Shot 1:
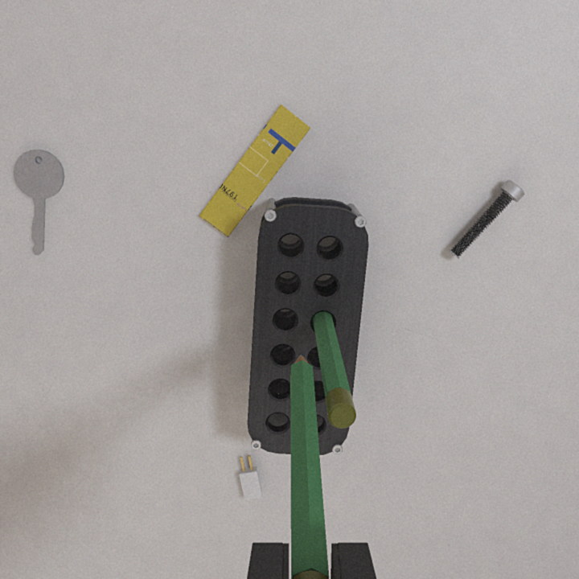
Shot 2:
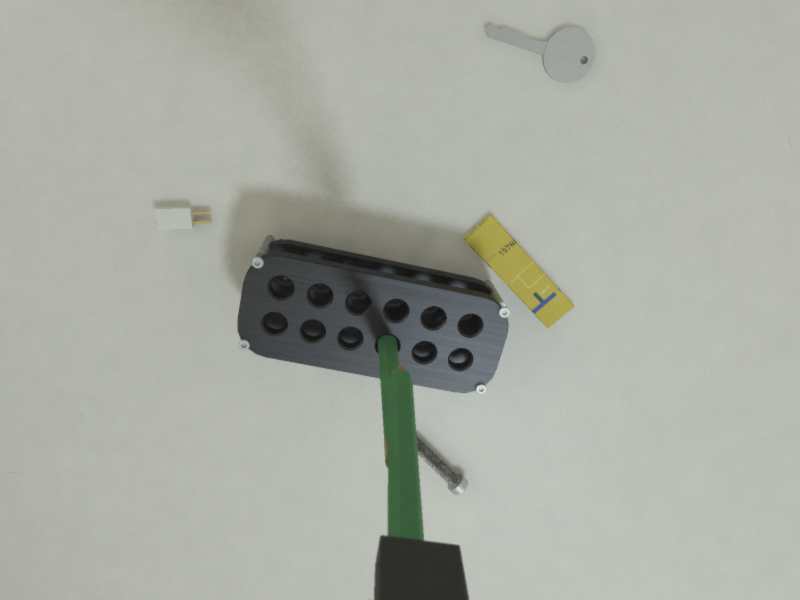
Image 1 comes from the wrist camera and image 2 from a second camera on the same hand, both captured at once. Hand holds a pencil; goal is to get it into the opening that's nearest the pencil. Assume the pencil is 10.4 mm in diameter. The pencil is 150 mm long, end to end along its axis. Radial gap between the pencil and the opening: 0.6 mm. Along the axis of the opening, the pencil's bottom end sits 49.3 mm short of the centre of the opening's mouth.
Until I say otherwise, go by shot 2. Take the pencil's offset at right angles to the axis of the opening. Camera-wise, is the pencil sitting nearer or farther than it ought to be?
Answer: farther
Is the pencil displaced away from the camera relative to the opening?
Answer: Yes
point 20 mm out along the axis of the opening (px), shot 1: (285, 333)
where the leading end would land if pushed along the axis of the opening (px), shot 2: (394, 322)
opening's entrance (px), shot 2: (396, 311)
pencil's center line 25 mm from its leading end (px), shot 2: (400, 390)
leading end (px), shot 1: (300, 355)
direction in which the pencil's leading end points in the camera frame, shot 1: [0.00, -0.32, 0.95]
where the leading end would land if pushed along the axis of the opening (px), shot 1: (297, 320)
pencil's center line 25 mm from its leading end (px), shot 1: (301, 381)
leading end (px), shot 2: (400, 364)
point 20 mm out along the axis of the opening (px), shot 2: (398, 326)
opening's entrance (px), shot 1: (285, 320)
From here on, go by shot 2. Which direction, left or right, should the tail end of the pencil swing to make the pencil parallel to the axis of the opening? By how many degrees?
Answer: right, 2 deg
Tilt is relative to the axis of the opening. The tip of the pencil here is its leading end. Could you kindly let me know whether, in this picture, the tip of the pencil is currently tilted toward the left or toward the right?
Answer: The tip is tilted toward the right.
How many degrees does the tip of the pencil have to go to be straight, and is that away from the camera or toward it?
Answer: 2°, toward the camera
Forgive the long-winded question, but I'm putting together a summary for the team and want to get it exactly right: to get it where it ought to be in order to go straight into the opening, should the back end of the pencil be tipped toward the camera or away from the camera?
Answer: Away
